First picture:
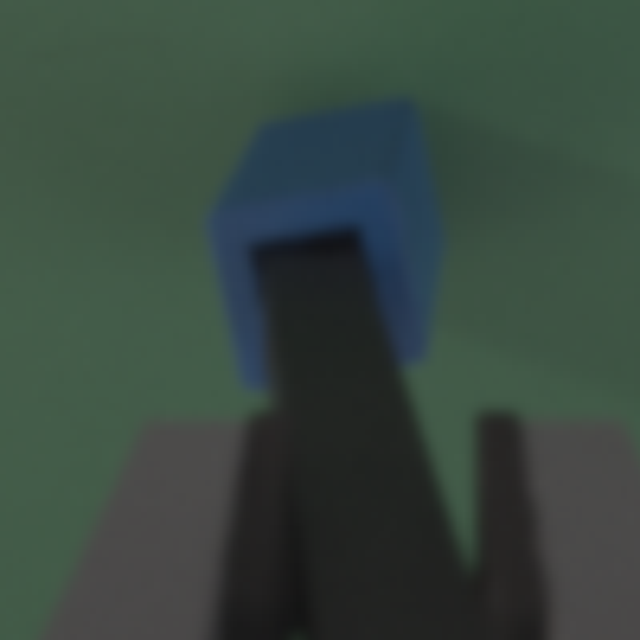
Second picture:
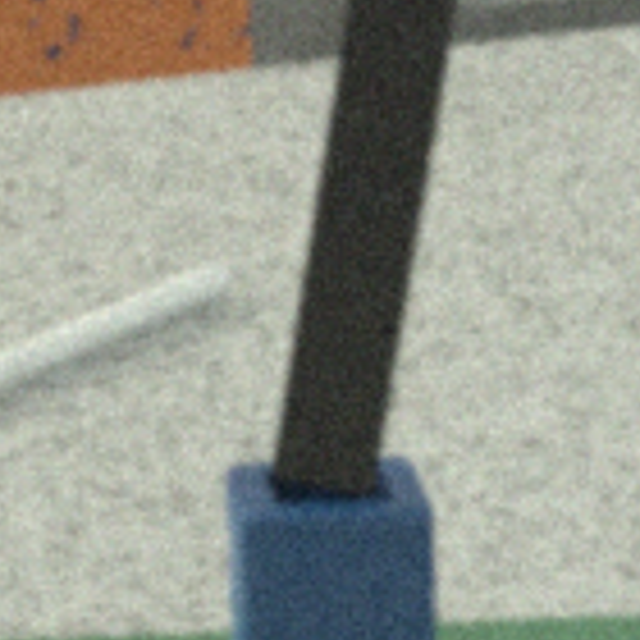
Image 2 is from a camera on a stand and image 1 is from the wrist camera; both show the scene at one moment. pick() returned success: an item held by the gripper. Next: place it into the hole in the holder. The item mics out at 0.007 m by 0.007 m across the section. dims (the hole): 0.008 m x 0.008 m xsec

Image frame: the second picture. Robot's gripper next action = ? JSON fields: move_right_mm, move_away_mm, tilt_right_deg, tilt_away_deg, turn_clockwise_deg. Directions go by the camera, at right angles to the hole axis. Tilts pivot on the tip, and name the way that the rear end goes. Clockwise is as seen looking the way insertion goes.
{"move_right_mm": 0.2, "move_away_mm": 0.7, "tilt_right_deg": -10, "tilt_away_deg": -1, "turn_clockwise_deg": -12}
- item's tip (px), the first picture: (312, 303)
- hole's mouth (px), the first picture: (316, 288)
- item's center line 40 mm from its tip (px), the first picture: (366, 547)
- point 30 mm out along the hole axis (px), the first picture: (253, 471)
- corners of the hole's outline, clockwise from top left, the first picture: (248, 243), (360, 223), (384, 334), (272, 353)
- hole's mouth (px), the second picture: (328, 485)
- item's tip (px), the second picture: (324, 476)
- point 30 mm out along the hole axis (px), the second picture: (317, 65)
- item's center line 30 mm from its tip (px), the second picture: (394, 58)
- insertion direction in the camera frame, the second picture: [0.05, 0.98, 0.21]
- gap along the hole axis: 0.8 mm
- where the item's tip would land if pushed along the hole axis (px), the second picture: (324, 488)
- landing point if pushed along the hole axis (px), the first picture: (313, 299)
